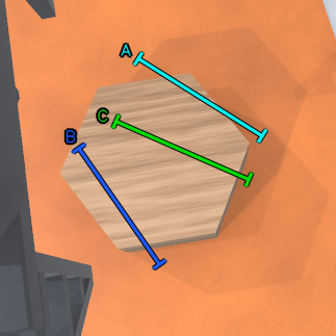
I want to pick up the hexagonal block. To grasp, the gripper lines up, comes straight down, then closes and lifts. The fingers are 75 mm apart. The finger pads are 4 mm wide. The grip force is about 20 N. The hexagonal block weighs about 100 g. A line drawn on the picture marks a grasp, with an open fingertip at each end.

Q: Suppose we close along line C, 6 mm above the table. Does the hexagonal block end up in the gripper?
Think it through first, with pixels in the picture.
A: Open fingertips: (115, 121) and (248, 179)
Way in: a finger hits the hexagonal block at (104, 111).
Answer: No
